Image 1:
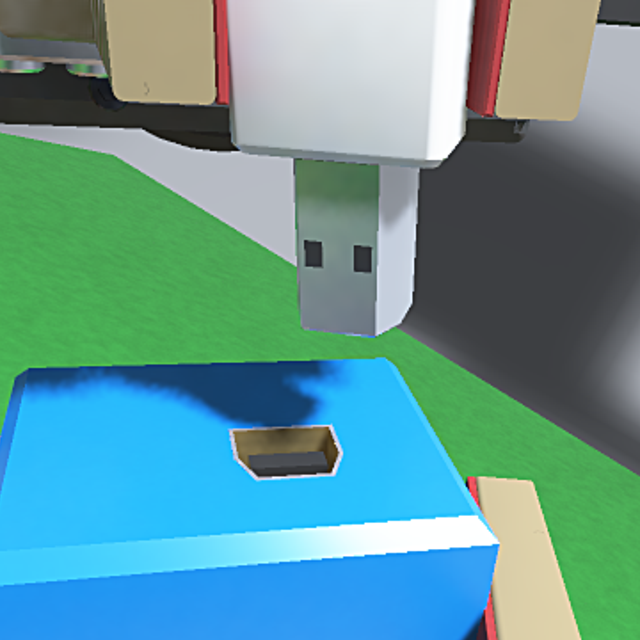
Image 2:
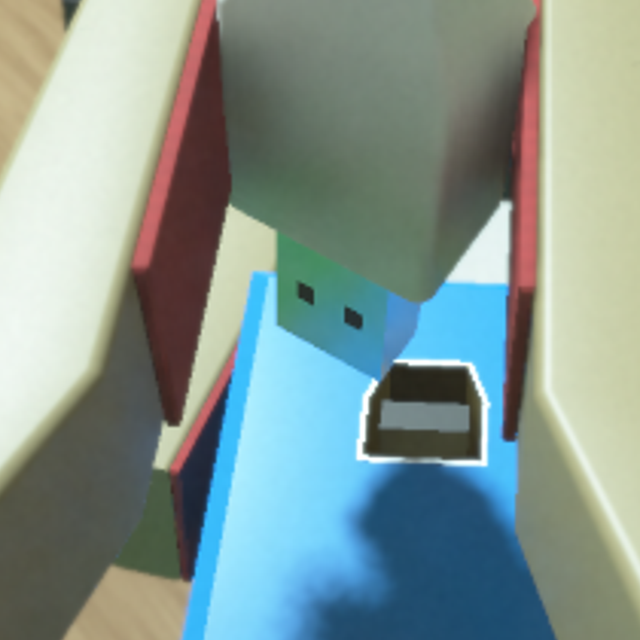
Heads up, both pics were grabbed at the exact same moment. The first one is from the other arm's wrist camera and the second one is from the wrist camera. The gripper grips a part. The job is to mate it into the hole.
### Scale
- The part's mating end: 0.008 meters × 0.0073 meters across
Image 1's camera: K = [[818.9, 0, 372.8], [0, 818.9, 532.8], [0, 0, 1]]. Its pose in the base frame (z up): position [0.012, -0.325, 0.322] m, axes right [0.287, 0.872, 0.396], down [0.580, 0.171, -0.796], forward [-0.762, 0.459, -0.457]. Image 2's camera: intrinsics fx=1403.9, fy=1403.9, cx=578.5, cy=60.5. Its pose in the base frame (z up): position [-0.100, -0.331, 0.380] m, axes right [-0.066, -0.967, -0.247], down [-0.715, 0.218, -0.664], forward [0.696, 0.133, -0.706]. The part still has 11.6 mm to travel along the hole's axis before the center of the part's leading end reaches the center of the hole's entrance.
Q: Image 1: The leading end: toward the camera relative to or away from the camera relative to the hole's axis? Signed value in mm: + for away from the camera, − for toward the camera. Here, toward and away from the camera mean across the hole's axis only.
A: 0.9
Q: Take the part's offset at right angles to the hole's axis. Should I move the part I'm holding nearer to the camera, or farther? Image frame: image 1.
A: I should move it nearer.
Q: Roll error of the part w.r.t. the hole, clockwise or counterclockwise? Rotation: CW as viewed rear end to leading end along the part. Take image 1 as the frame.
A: Clockwise
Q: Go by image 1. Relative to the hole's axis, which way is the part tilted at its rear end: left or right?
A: Left
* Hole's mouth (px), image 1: (288, 451)
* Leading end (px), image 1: (351, 316)
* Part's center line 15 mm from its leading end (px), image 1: (352, 97)
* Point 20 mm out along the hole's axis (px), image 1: (292, 201)
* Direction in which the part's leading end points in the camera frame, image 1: [-0.02, 0.80, 0.59]
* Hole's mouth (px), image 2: (425, 410)
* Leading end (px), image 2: (358, 315)
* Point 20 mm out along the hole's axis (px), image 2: (431, 243)
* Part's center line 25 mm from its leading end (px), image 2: (376, 54)
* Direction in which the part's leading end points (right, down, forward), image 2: [-0.15, 0.69, 0.71]
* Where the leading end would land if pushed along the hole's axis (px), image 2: (360, 407)
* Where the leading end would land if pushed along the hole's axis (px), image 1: (342, 448)
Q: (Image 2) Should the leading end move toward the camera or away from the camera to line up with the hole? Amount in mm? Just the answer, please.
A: Toward, 0.4 mm
